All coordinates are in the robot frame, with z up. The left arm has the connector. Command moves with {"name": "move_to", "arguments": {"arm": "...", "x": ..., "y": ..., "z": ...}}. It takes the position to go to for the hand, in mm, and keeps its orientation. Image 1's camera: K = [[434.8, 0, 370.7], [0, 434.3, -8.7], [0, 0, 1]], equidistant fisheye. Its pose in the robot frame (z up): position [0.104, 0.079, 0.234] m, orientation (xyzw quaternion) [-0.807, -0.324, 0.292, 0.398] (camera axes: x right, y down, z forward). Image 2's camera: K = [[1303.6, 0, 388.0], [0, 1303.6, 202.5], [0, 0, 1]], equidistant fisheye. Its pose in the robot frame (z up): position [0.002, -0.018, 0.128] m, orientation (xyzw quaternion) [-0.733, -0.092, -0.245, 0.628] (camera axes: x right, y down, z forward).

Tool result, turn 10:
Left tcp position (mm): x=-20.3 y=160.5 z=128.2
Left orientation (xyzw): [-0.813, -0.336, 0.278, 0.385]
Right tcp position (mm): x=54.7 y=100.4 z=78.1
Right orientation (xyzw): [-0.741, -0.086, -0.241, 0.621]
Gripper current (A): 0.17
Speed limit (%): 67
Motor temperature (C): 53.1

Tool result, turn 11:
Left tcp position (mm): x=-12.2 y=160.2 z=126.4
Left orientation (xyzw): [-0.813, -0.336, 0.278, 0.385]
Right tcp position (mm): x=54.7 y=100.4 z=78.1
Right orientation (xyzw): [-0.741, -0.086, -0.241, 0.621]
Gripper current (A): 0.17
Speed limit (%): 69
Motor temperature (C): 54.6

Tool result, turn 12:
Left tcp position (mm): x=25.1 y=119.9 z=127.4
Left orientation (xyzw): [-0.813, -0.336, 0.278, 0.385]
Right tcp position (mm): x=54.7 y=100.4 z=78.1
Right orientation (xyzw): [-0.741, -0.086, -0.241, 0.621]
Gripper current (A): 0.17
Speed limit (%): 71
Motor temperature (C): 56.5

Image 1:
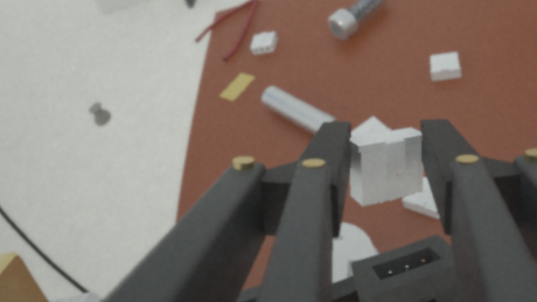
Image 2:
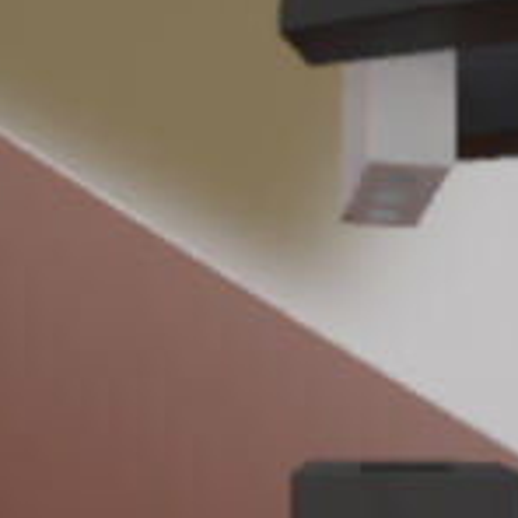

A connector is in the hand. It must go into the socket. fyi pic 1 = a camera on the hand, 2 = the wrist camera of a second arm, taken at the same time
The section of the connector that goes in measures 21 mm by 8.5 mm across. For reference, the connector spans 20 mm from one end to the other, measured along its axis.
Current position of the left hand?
x=25.1 y=119.9 z=127.4

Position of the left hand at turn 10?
x=-20.3 y=160.5 z=128.2

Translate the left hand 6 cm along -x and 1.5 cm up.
{"name": "move_to", "arguments": {"arm": "left", "x": -34.9, "y": 119.9, "z": 142.4}}

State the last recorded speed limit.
71%
